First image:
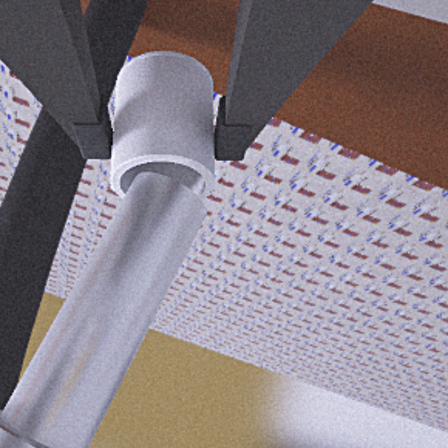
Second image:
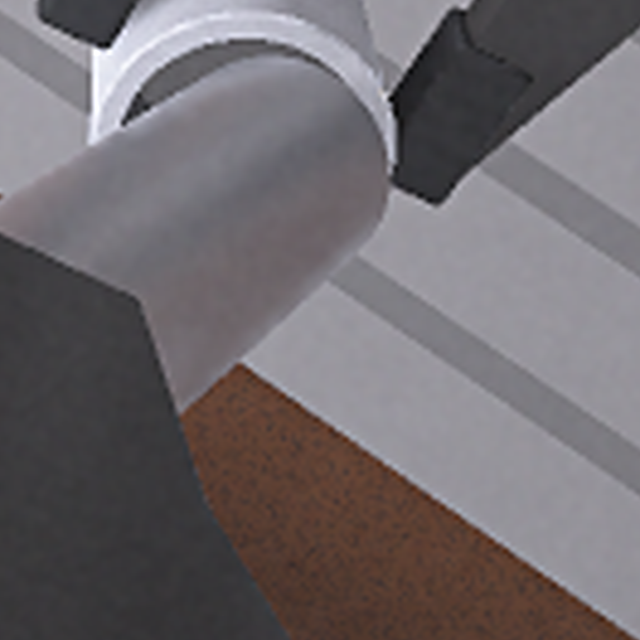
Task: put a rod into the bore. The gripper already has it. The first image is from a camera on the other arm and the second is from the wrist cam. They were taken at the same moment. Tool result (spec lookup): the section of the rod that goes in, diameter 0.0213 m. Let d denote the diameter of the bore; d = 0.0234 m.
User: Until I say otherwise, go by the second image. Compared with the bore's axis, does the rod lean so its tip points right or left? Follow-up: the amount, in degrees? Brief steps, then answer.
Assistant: Tip at (276, 168)
30 mm back along its center line: (148, 263)
If it were straight, that would be at (299, 331)
The difference has a component of 141.5 px left
At about 12.63 px/mm, that's 141.5 / 12.63 = 11.2 mm
Its back end leans asin(11.2 / 30) = 22° that way, so its tip points right
Answer: 22° right

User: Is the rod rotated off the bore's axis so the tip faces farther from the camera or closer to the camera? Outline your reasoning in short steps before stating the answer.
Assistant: Tip at (276, 168)
30 mm back along its center line: (148, 263)
If it were straight, that would be at (299, 331)
The difference has a component of 67.6 px closer to the camera
At about 10.84 px/mm, that's 67.6 / 10.84 = 6.2 mm
Its back end leans asin(6.2 / 30) = 12° that way, so its tip points farther from the camera
Answer: farther
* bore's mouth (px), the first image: (162, 185)
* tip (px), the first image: (170, 197)
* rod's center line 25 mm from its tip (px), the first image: (127, 278)
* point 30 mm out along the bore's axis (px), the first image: (159, 290)
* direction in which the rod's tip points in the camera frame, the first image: [0.44, -0.86, 0.25]
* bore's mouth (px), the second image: (241, 152)
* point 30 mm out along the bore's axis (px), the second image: (259, 309)
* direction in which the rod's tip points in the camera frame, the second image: [0.53, -0.28, 0.80]
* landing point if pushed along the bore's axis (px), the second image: (273, 147)
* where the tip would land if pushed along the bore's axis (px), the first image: (170, 182)
